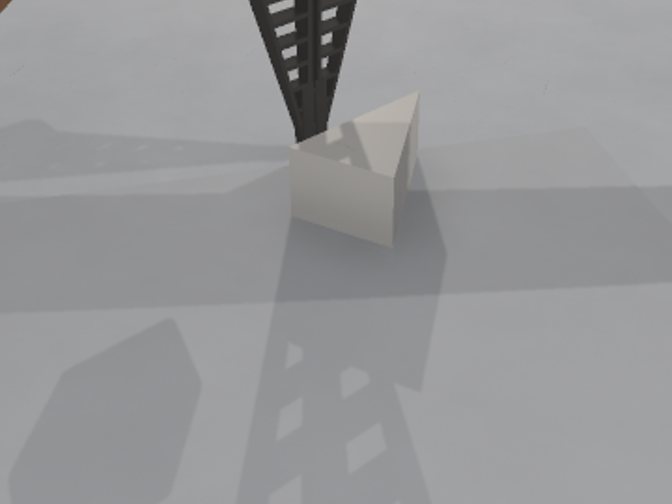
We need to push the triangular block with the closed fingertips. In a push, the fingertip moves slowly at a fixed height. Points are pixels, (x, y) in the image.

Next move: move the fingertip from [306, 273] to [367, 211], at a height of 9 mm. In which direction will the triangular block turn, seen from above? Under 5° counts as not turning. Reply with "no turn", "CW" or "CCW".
CCW
